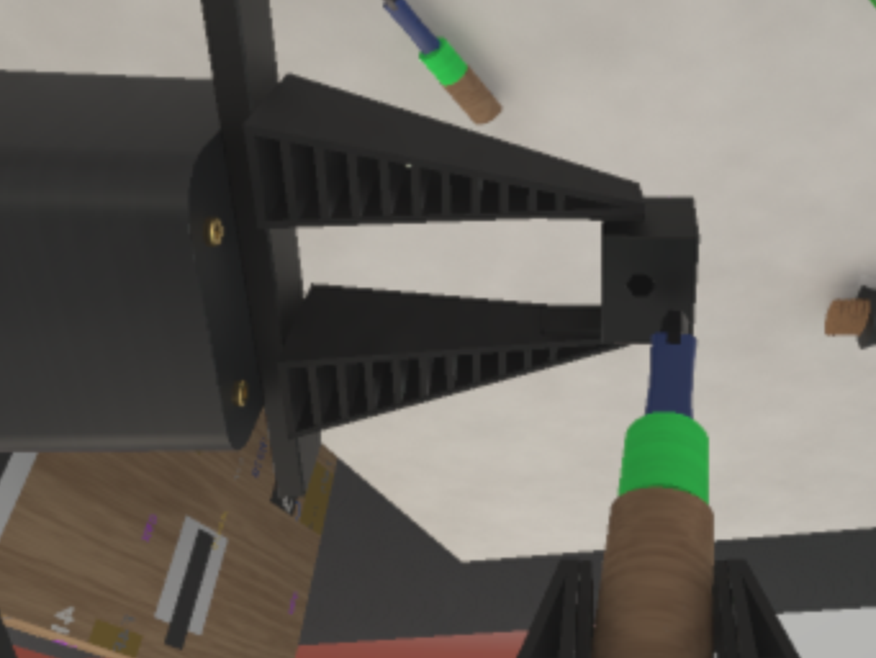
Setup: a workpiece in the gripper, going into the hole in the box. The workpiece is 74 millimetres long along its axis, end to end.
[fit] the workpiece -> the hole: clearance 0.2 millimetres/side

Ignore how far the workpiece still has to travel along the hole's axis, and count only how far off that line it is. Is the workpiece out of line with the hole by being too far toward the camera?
No
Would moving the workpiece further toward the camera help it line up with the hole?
Yes
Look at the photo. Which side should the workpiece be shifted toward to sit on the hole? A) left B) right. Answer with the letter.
A
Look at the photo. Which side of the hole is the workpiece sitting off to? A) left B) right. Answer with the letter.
B
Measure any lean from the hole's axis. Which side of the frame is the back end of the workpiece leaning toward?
Left
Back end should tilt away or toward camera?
toward
